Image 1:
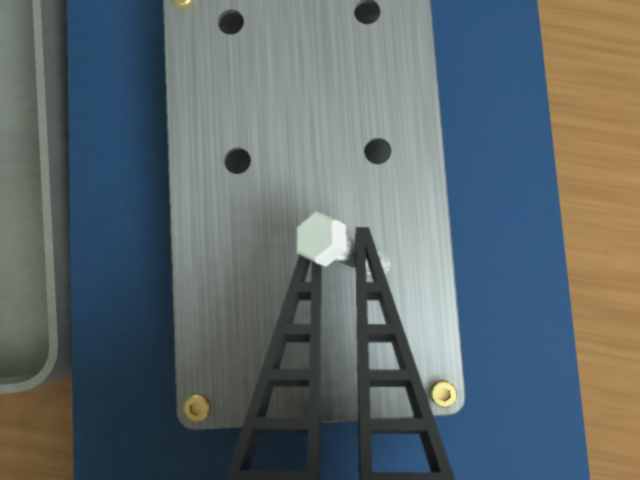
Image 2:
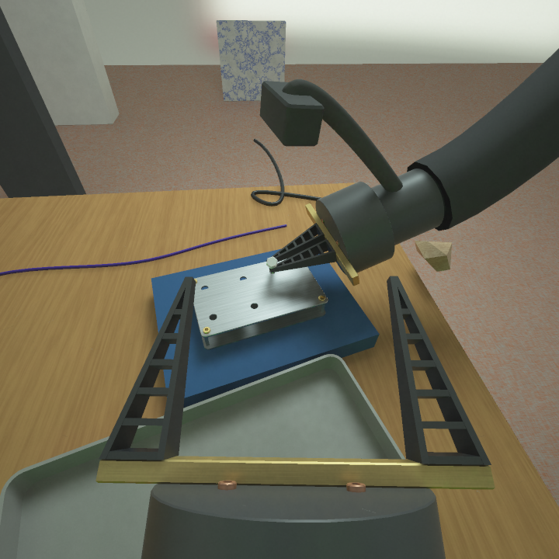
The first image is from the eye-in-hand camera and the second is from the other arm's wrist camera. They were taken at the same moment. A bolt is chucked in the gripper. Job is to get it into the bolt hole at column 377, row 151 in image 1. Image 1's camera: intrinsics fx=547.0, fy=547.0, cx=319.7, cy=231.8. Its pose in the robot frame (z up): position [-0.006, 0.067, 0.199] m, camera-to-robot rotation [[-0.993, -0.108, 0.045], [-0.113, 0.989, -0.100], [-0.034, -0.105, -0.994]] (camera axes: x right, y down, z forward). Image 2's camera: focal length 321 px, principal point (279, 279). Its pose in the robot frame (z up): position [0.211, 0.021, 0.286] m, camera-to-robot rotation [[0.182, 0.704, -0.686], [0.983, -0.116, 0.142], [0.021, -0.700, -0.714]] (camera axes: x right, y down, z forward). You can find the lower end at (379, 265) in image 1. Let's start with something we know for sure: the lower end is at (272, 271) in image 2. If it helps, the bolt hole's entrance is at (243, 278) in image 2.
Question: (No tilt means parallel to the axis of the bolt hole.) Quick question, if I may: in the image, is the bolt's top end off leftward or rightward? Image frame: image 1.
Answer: It is off 28° leftward.
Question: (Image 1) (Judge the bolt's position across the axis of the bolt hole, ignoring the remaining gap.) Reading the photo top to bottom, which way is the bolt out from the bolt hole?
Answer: Toward the bottom
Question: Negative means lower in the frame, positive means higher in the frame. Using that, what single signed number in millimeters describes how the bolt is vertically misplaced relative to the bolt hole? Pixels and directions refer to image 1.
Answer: -29.7 mm
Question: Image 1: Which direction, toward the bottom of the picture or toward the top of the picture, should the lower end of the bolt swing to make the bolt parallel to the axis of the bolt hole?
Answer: Up
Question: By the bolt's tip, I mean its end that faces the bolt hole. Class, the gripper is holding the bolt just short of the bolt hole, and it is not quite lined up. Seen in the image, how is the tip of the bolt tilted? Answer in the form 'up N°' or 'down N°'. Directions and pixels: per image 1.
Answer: down 9°
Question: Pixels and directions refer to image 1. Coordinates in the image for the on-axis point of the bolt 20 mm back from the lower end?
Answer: (341, 248)
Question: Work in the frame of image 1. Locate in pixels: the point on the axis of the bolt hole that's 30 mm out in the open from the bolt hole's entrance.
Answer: (388, 113)
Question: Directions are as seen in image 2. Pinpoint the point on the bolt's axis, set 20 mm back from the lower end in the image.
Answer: (272, 265)
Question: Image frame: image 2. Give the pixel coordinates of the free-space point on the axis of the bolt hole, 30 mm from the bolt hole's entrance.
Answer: (241, 255)
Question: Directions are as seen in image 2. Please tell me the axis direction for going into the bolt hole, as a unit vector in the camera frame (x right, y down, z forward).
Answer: [-0.02, 0.70, 0.71]
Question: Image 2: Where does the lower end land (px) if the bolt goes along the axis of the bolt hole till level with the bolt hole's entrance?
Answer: (272, 273)
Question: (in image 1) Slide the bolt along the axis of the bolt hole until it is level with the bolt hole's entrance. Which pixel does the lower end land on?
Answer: (378, 266)
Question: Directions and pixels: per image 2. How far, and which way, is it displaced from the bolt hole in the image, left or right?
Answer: 29.0 mm right
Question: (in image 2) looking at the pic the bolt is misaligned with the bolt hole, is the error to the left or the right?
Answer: to the right
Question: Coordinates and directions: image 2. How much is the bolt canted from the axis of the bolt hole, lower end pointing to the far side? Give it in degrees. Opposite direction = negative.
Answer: 30
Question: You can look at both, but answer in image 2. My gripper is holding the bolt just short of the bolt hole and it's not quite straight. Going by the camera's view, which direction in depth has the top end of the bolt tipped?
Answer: Toward the camera
